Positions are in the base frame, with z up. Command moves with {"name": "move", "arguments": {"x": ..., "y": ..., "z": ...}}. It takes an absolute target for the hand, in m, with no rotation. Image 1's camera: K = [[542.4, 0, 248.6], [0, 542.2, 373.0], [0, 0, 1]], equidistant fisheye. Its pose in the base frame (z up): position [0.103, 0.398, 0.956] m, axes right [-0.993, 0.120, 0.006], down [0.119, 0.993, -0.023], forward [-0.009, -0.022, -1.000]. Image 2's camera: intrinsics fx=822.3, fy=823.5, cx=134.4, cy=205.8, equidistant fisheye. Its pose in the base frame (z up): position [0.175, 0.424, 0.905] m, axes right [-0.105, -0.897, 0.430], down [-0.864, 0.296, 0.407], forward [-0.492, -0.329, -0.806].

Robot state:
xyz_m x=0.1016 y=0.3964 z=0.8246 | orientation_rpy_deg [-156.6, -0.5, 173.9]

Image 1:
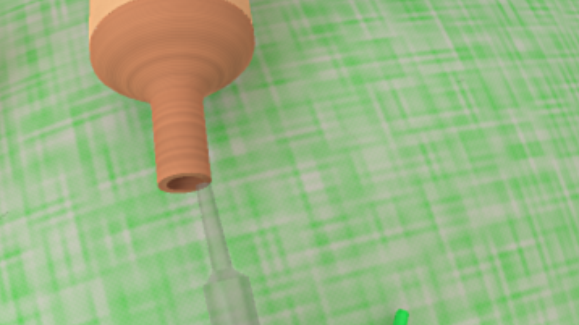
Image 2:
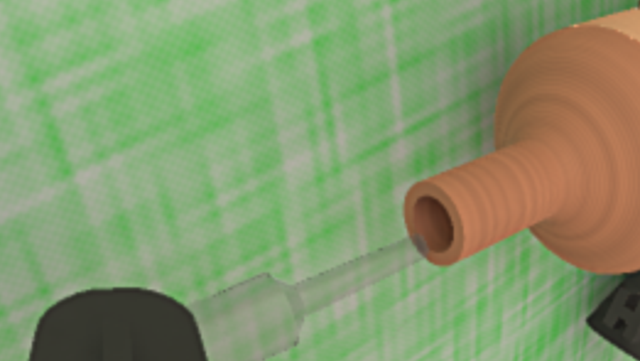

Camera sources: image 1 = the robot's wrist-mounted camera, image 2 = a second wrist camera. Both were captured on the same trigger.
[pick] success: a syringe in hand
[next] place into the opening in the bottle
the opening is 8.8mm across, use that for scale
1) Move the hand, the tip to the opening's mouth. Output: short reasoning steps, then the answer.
Now at x=0.1016 y=0.3964 z=0.8246
Move by x=0.0043 y=-0.0004 z=0.0016
x: 0.1016 + 0.0043 = 0.1059
y: 0.3964 - 0.0004 = 0.3960
z: 0.8246 + 0.0016 = 0.8262
So: {"name": "move", "arguments": {"x": 0.1059, "y": 0.3960, "z": 0.8262}}
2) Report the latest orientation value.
[-156.6, -0.5, 173.9]
